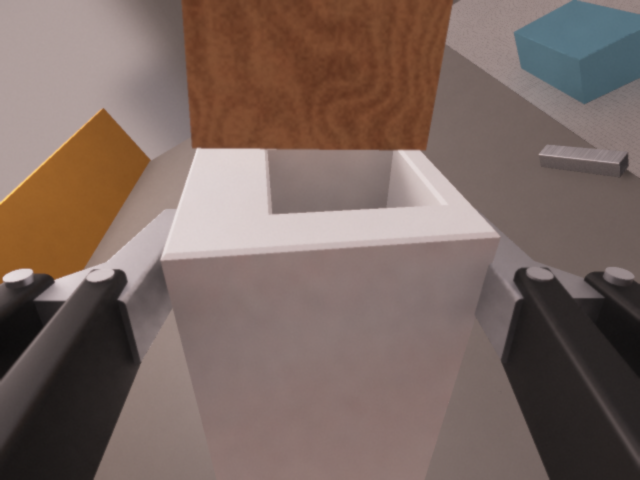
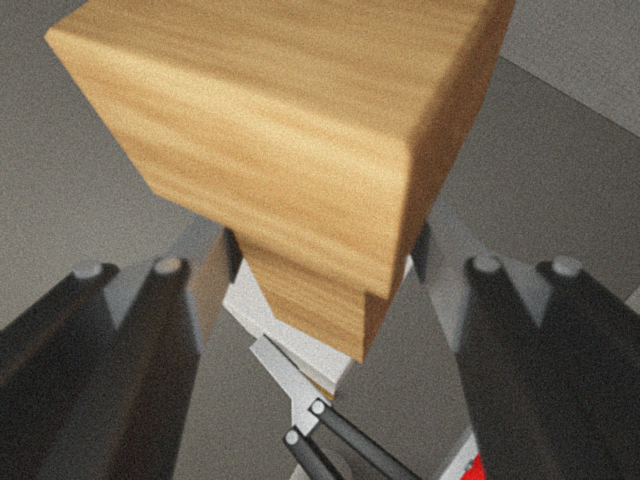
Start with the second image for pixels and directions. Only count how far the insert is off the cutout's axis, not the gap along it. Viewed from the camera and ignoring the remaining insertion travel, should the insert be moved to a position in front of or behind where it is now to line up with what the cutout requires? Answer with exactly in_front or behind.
behind
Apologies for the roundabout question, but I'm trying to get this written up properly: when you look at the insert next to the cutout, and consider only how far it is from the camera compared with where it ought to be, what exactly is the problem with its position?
It's too close to the camera
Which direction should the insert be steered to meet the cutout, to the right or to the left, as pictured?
It should be steered to the left.
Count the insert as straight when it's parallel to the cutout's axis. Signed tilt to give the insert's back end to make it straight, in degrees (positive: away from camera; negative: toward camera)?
-7°
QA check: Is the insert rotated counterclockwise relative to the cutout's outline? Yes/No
Yes
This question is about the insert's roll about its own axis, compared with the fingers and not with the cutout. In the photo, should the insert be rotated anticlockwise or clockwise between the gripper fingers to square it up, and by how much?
It should be rotated 29° anticlockwise between the fingers.
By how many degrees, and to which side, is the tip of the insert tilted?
4° to the right
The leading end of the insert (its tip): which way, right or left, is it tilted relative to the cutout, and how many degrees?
Right, 4°
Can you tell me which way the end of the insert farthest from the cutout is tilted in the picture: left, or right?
Left
